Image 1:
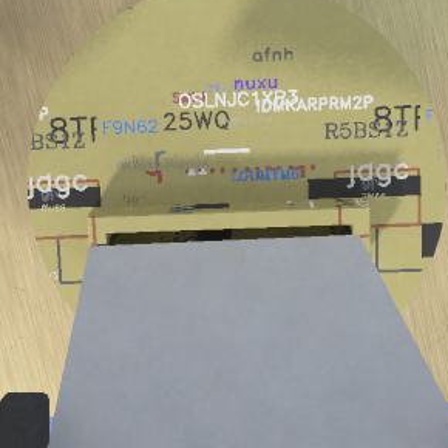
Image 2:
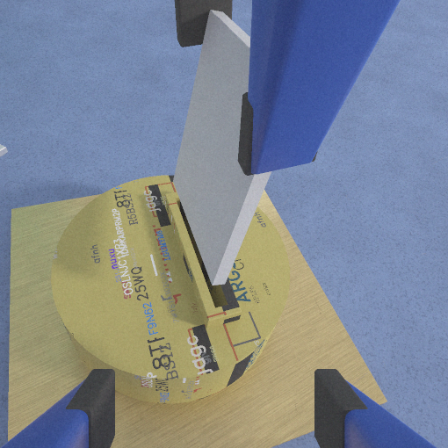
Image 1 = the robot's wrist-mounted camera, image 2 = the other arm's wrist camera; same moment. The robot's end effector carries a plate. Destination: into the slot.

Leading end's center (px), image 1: (226, 249)
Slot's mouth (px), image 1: (229, 239)
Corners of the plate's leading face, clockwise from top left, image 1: (89, 245), (358, 234), (357, 253), (90, 266)
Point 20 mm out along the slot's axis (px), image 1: (228, 270)
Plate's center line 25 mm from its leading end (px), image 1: (237, 318)
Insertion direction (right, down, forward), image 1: [0.00, -0.10, 0.99]
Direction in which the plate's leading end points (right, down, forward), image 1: [-0.11, -0.28, 0.96]
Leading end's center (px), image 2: (195, 226)
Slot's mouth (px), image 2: (198, 245)
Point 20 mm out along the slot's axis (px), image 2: (202, 216)
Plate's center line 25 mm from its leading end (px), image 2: (209, 177)
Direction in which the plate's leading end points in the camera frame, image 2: [-0.23, 0.75, 0.62]
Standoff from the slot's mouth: 14.8 mm
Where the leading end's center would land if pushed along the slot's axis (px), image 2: (193, 247)
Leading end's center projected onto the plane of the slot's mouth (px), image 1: (228, 228)
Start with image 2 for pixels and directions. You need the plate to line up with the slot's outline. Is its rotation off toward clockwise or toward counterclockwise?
It's off toward clockwise.
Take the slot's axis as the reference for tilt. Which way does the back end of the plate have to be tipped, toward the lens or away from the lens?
Toward the lens
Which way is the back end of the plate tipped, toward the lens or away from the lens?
Away from the lens
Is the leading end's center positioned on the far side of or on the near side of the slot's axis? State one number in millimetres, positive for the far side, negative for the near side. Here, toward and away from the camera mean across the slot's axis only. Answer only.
-1.3
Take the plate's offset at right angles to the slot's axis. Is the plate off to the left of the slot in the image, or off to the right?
It's off to the left.
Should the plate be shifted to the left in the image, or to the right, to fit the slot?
It should be shifted to the right.
